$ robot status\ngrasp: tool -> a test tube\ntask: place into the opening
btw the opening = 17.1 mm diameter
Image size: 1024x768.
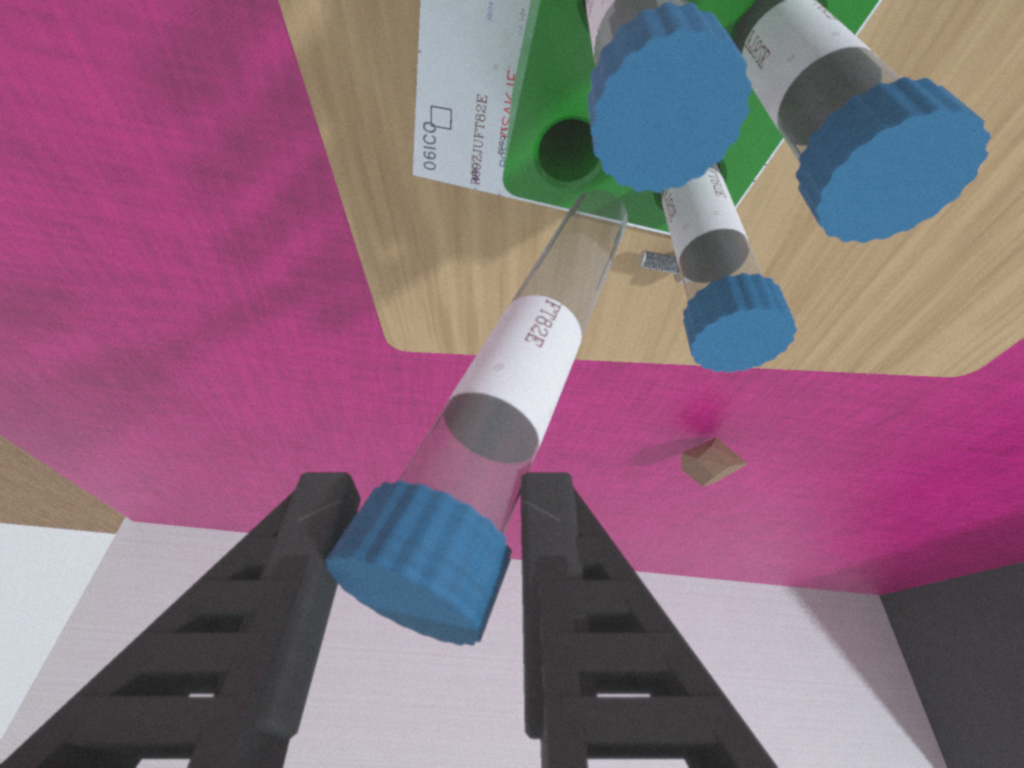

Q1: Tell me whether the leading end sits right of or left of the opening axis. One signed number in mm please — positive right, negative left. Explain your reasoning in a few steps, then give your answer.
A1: Leading end at [598, 218], opening at [569, 154]
Gap along the axis ≈ 12.8 mm
Pushed straight in, it lands at [595, 192]
Its miss has a component of 23.0 px right
Scale that way ≈ 3.66 px/mm
Offset = 23.0 / 3.66 = 6.3 mm
Answer: +6.3

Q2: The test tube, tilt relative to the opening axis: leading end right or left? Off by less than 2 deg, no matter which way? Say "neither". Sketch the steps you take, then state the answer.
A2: Leading end at [598, 218]
50 mm back along its center line: [545, 323]
If it were straight, that would be at [614, 361]
The difference has a component of 64.4 px left
At about 4.99 px/mm, that's 64.4 / 4.99 = 12.9 mm
Its rear end leans asin(12.9 / 50) = 15° that way, so its leading end points right
Answer: Right

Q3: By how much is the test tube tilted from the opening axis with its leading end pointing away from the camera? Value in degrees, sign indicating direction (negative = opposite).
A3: +13

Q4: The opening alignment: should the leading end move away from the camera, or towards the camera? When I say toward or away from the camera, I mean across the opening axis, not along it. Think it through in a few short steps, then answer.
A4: Leading end at [598, 218], opening at [569, 154]
Gap along the axis ≈ 12.8 mm
Pushed straight in, it lands at [595, 192]
Its miss has a component of 41.6 px away from the camera
Scale that way ≈ 3.42 px/mm
Offset = 41.6 / 3.42 = 12.2 mm
Answer: Towards

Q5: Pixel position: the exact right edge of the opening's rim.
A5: [601, 148]

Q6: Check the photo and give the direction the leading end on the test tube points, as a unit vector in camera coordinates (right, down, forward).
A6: [0.34, -0.66, 0.67]

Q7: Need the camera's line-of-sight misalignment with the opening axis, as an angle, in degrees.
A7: 27
